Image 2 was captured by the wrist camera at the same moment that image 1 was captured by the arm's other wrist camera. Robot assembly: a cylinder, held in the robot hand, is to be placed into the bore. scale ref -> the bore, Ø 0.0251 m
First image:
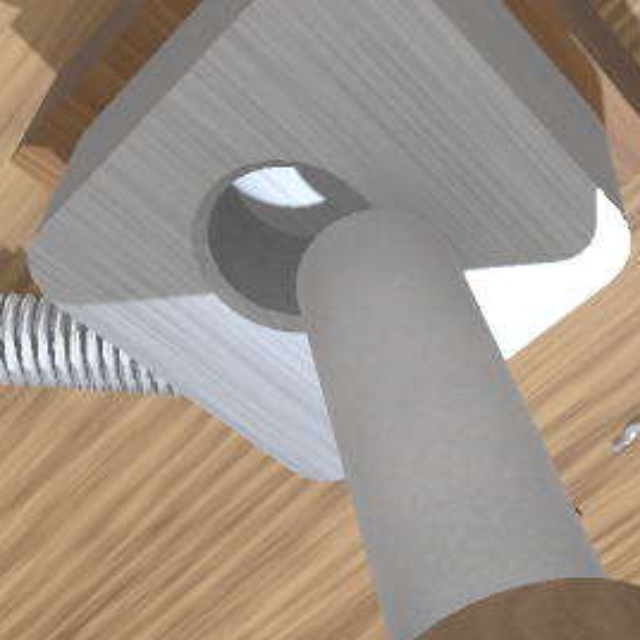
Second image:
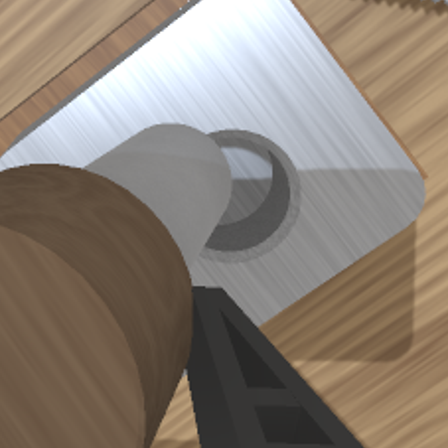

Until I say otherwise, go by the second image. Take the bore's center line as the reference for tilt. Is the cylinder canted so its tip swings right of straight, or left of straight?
Right
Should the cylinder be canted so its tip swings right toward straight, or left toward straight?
Left
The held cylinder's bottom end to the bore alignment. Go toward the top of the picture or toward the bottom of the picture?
down
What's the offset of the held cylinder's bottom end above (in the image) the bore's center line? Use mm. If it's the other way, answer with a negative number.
3.9
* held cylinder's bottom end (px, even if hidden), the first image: (376, 278)
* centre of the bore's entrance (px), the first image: (291, 252)
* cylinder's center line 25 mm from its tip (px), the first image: (411, 371)
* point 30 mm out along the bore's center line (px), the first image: (272, 370)
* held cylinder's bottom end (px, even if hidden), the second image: (173, 180)
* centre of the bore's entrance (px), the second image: (230, 197)
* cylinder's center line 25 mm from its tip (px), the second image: (148, 205)
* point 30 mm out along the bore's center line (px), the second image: (248, 232)
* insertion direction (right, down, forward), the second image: [0.13, -0.19, 0.97]
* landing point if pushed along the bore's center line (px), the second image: (172, 177)
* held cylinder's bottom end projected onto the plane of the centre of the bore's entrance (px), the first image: (377, 270)
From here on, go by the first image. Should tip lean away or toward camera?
toward
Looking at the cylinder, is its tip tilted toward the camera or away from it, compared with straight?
away
